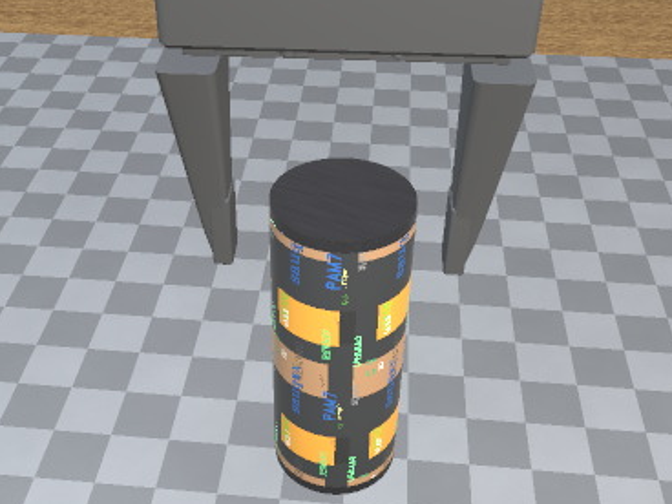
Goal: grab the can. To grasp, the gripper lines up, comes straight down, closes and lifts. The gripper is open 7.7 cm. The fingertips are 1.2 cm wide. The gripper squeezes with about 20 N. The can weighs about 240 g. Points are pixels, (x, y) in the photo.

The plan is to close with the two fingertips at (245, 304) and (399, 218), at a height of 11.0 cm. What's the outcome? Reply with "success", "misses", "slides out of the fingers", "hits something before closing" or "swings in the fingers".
success
